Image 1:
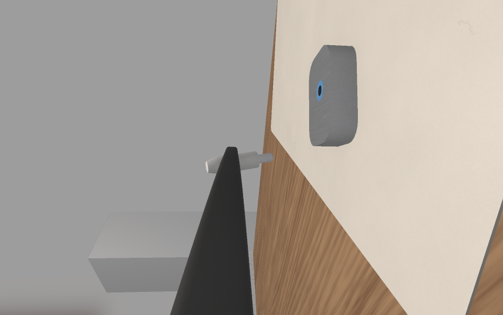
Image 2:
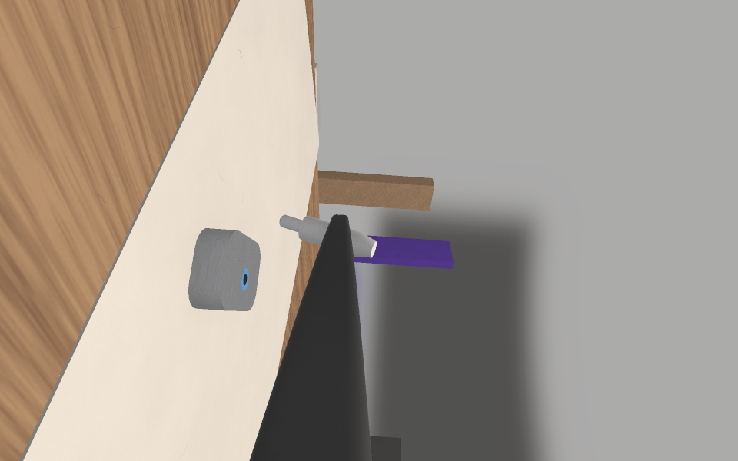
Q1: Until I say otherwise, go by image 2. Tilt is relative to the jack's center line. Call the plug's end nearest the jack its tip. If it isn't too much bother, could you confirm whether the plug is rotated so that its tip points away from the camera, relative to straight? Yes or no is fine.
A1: Yes

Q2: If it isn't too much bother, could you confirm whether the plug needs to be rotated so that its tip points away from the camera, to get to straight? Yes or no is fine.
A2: No

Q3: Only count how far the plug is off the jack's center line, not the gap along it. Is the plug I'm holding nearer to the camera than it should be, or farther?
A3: It's nearer than it should be.

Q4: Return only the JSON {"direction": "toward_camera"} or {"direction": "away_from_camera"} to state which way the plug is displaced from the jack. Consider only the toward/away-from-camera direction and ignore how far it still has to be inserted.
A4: {"direction": "toward_camera"}

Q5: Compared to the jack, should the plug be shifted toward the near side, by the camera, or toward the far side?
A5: Toward the far side, 32 mm.

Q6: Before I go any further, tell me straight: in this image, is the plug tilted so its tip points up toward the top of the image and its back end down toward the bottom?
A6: Yes

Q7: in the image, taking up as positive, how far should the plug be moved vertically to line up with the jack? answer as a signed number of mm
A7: -29 mm

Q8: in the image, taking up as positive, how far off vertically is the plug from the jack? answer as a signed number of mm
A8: +29 mm

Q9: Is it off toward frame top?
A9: Yes
